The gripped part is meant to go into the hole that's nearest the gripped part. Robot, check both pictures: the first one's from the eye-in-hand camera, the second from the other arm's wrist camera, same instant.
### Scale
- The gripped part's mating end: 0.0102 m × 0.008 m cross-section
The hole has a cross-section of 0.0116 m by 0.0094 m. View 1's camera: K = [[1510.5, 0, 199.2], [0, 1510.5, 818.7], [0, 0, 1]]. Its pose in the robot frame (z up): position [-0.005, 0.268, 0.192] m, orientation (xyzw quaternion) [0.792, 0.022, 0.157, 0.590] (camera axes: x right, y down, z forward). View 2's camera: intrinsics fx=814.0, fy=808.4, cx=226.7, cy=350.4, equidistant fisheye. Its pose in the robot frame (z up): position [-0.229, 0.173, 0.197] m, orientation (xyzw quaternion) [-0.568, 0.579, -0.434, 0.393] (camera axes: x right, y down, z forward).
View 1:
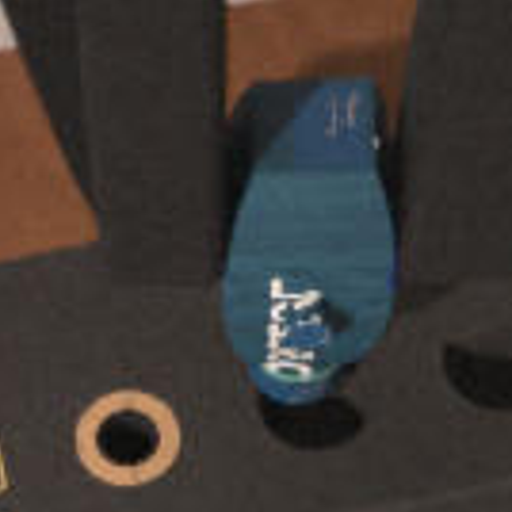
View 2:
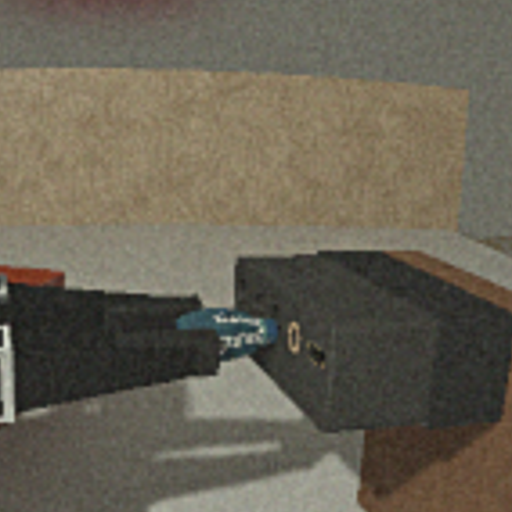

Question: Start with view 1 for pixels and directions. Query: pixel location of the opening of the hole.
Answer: [315, 398]
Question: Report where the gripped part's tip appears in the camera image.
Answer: [297, 362]
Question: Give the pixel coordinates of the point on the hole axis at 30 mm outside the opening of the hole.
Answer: [337, 211]
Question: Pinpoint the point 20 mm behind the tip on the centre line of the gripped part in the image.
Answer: [305, 241]
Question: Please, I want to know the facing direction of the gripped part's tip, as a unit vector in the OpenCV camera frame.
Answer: [0.02, 0.26, 0.97]
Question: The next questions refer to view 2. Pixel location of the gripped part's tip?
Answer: [272, 331]
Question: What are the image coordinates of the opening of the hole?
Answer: [275, 320]
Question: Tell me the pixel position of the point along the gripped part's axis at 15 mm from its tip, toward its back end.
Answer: [233, 333]
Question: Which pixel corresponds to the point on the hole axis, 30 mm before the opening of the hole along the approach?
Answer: [195, 324]
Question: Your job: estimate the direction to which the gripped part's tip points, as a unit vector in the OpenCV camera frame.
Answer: [0.96, -0.06, 0.29]
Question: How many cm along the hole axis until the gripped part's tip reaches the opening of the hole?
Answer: 0.1 cm
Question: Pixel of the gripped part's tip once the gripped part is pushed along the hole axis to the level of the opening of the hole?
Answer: [275, 331]
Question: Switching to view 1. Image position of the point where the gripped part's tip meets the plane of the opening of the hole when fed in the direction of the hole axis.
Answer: [296, 368]
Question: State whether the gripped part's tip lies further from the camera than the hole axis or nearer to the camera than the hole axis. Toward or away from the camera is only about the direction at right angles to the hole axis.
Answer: Further
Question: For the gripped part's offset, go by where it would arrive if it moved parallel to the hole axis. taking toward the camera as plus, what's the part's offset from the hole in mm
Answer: -3 mm
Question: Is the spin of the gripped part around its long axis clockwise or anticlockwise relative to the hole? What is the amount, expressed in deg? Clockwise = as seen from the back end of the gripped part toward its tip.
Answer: 12° clockwise
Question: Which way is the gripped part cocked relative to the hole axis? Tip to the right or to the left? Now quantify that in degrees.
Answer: 1° right
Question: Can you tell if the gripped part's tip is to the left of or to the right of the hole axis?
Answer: Left
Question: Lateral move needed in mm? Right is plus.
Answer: 2 mm
